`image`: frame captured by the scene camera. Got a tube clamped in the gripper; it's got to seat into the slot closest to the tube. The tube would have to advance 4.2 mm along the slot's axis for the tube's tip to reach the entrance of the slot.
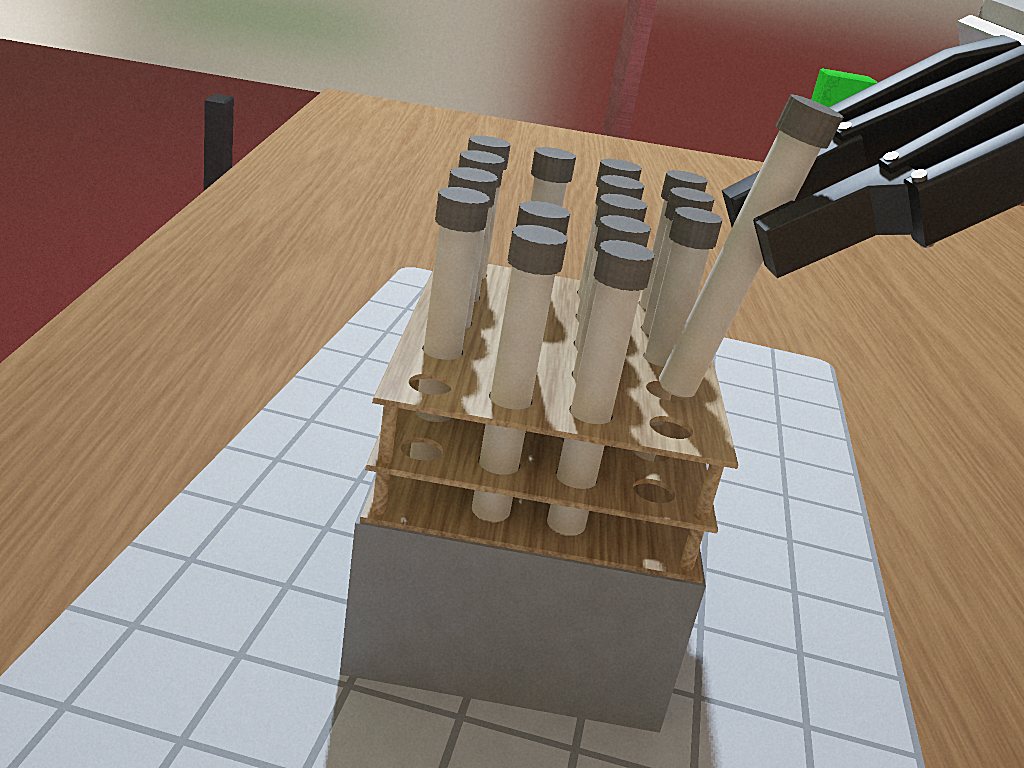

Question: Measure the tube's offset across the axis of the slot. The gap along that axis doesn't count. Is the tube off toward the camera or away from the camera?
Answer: toward the camera

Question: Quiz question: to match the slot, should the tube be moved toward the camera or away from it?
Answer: Away from it

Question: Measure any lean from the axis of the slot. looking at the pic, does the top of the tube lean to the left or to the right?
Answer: right

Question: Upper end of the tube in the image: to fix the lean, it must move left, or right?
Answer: left
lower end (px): (675, 388)
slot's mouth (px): (666, 390)
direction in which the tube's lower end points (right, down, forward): [-0.33, 0.82, 0.47]
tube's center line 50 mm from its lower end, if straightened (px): (709, 259)
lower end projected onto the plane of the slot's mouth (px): (673, 398)
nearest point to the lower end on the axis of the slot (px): (668, 380)
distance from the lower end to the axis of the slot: 5.6 mm
